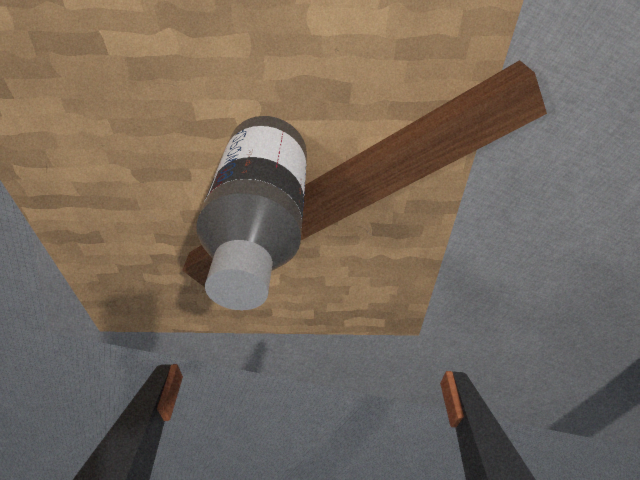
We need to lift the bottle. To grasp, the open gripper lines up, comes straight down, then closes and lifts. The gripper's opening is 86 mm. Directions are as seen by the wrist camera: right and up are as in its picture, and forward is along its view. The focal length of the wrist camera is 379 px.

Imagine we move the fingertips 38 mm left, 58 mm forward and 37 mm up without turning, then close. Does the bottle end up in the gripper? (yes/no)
yes

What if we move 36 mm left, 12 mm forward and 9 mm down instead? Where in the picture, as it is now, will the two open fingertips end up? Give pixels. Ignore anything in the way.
(92, 383) and (331, 389)

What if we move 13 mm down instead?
(181, 409) and (442, 415)
